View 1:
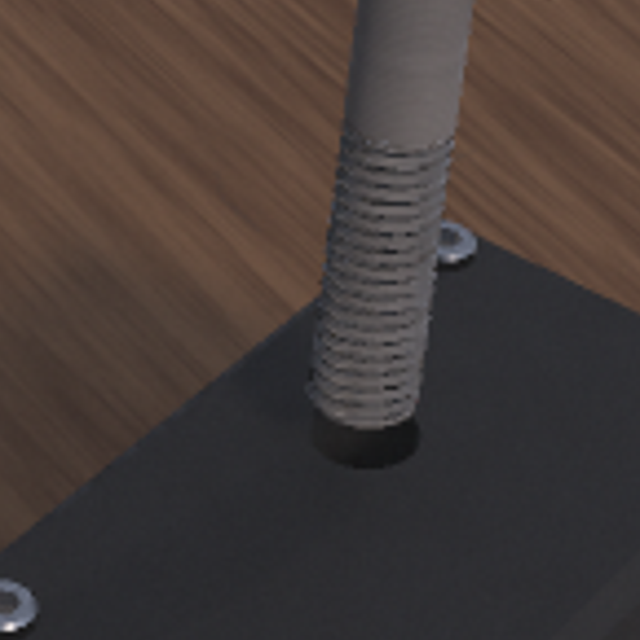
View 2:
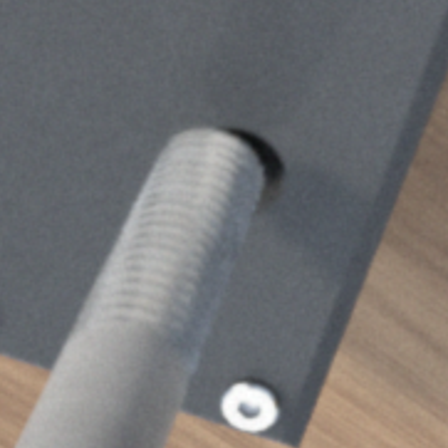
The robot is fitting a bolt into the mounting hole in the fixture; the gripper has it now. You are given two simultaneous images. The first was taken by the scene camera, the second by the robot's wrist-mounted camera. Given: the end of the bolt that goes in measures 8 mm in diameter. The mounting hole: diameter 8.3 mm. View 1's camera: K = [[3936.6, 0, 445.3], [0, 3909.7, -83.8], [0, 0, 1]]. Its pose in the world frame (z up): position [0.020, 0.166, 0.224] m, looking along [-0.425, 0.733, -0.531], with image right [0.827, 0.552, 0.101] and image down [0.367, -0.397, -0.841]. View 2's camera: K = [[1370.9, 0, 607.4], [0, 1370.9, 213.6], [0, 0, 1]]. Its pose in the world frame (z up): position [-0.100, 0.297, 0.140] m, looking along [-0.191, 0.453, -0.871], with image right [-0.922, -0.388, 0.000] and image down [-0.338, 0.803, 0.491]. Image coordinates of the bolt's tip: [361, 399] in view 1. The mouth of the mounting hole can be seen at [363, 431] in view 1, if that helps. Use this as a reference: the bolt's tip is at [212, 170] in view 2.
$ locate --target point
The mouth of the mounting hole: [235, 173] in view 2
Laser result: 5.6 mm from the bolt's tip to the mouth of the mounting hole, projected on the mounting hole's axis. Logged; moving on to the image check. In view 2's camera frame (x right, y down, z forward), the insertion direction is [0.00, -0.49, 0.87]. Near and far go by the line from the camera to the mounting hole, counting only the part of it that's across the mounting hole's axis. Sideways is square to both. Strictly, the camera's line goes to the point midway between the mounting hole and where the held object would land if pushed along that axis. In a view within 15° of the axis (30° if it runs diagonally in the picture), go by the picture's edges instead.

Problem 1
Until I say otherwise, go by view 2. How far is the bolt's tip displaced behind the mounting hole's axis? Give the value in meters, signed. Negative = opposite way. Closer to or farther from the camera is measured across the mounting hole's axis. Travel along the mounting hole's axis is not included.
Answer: -0.0027
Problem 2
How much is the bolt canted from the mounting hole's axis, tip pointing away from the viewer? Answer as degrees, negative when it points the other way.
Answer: -5
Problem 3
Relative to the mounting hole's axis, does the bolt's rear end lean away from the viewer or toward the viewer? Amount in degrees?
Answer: away, 5 degrees
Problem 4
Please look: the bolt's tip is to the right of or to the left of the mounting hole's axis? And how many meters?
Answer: left, 0.0016 m
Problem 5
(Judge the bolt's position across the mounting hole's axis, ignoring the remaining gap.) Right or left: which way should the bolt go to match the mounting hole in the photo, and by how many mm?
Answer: Right, 1.6 mm
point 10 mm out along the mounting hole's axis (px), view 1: [376, 324]
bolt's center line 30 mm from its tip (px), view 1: [411, 31]
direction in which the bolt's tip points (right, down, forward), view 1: [-0.12, 0.89, 0.45]
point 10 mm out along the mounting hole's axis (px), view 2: [203, 235]
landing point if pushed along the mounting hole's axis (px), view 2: [230, 138]
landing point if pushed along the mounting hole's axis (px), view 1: [354, 458]
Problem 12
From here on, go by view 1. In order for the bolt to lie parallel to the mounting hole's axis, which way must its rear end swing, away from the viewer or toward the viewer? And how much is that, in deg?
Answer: toward, 6 degrees
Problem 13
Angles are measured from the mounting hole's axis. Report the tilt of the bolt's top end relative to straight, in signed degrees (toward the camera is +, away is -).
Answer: -6°
